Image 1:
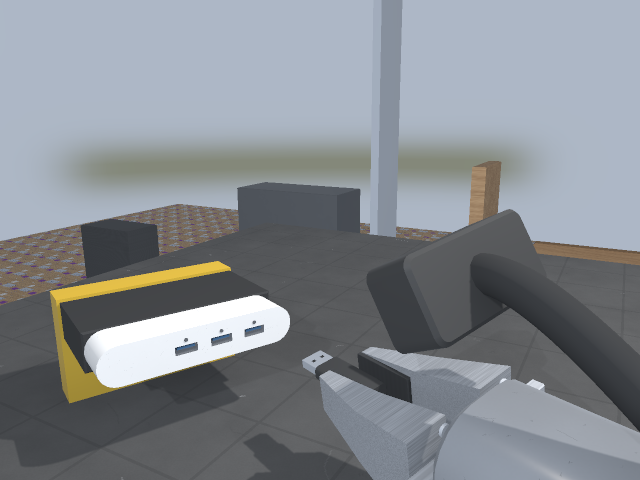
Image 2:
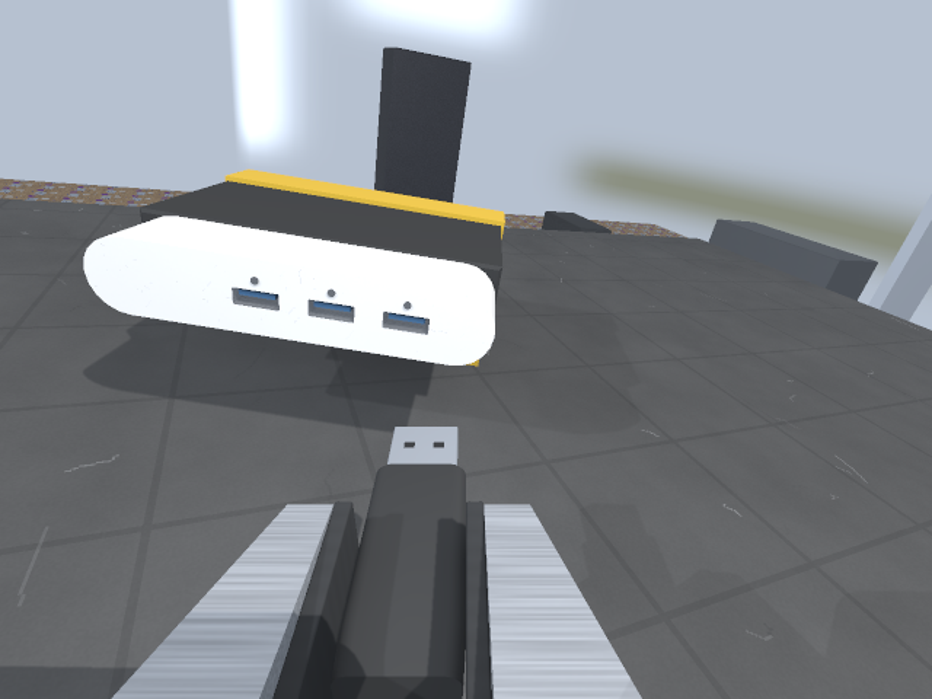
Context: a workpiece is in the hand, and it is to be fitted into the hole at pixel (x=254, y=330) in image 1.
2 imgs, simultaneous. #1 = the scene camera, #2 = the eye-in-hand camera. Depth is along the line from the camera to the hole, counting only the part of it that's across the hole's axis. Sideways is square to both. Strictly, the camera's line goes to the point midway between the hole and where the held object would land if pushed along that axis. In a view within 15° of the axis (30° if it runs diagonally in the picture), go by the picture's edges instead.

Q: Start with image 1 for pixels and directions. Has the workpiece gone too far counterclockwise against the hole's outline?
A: Yes

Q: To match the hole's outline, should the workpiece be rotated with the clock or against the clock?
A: with

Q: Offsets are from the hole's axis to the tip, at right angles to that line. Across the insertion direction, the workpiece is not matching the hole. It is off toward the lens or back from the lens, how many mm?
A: Back from the lens, 11 mm.

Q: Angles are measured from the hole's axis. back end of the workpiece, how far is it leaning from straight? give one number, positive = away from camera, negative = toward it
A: +3°

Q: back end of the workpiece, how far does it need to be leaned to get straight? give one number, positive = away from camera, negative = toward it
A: -3°

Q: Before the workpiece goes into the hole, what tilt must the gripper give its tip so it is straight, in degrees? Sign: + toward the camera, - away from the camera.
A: -3°
